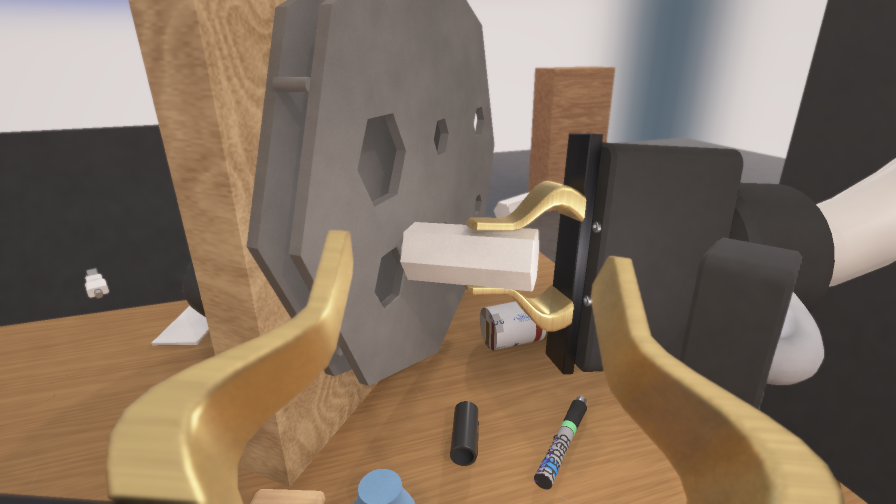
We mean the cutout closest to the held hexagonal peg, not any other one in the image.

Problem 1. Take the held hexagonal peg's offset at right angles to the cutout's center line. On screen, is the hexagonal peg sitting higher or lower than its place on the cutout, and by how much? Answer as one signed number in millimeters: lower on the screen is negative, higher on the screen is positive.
+14.4 mm
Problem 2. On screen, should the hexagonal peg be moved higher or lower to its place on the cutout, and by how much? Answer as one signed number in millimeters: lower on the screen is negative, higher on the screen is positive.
-14.4 mm
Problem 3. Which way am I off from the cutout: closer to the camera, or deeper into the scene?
Closer to the camera.
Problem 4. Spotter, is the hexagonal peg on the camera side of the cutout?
Yes
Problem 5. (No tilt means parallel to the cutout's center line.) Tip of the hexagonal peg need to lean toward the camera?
No
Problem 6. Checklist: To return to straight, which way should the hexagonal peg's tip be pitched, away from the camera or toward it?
The tip should be pitched 5° away from the camera.
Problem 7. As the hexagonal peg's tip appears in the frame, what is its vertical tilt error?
Tip tilted down
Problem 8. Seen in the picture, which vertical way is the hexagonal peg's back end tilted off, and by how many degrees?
Up, 4°
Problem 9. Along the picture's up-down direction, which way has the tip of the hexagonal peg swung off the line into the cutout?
Downward
